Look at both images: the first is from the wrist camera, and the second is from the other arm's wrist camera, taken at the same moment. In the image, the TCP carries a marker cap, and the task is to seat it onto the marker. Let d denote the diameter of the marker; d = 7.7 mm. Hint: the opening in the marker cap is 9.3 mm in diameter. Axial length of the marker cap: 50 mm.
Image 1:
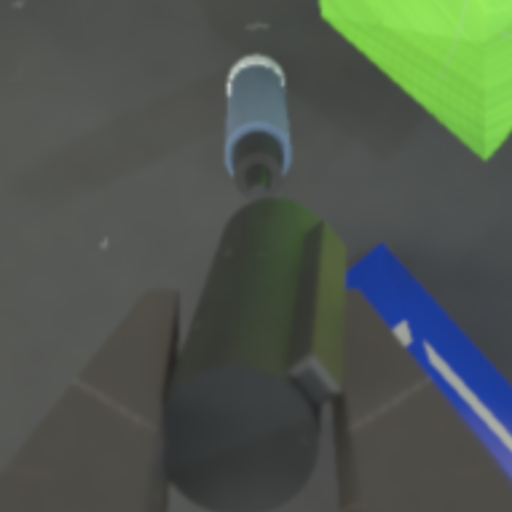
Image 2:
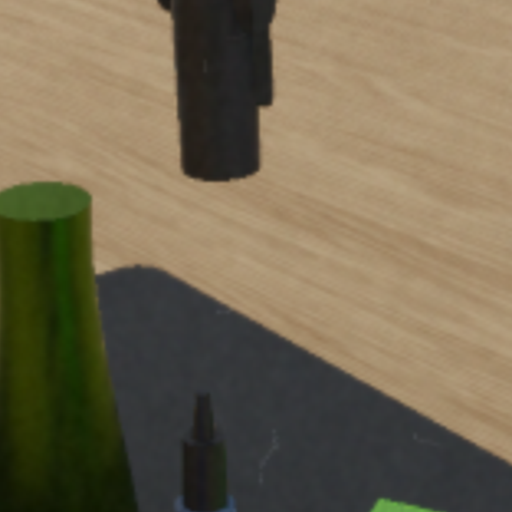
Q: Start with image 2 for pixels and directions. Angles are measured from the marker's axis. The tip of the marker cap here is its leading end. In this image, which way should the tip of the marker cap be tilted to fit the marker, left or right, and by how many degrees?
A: Left, 2.2 degrees

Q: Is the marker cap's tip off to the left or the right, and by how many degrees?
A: The right, 2.2°

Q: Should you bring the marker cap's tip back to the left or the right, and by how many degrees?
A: The left, 2.2°

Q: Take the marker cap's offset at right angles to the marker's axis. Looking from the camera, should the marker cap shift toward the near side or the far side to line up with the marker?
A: Near side

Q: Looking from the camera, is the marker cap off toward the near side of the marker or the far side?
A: Far side

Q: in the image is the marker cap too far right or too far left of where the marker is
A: too far right

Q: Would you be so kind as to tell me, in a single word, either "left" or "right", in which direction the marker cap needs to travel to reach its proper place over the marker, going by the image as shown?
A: left

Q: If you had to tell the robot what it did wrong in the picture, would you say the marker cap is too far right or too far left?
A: I'd say it's too far right.

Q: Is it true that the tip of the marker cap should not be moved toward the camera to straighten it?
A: Yes
